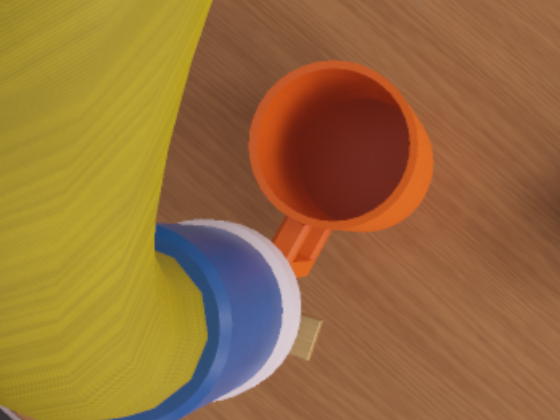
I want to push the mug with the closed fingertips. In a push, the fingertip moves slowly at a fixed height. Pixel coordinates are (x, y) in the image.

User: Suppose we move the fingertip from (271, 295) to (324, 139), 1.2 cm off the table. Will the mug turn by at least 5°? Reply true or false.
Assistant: true
